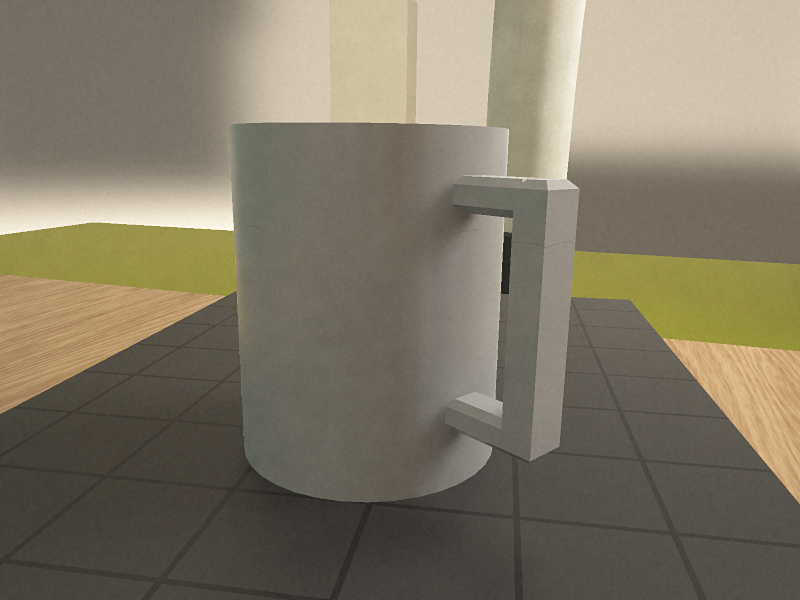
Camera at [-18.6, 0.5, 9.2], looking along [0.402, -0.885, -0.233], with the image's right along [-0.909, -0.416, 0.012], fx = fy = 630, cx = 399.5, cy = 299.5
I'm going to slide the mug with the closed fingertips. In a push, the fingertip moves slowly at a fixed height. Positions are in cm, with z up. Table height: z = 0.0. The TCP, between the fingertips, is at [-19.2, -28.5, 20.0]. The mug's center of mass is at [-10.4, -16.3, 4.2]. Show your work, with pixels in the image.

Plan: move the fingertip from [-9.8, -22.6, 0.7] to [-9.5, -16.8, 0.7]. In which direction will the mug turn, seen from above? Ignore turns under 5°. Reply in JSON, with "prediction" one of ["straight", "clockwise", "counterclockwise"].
Center of mass: [382, 316]
Path: [436, 360] to [361, 411]
Looking along the push, its line passes 1.0 cm right of the center of mass.
Pushing on the right turns it counterclockwise.
Answer: {"prediction": "counterclockwise"}
